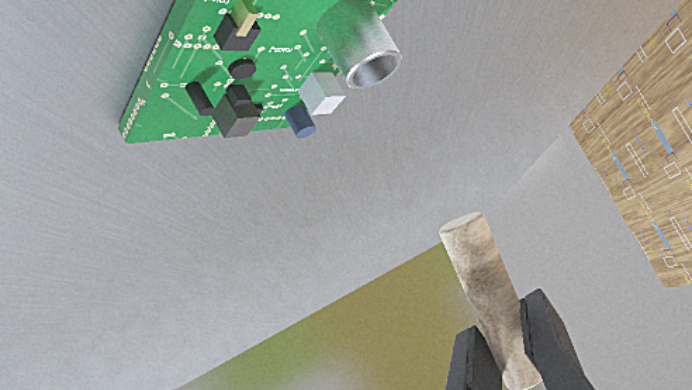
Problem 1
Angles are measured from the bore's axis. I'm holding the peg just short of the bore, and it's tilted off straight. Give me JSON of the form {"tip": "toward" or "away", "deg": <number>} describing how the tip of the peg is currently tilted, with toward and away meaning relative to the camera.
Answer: {"tip": "toward", "deg": 16}
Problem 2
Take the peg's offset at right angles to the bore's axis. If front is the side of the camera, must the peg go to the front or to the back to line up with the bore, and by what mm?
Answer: To the front, 3 mm.
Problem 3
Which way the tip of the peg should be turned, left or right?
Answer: It should be turned to the left.
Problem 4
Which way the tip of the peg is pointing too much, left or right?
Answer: It points too much to the right.
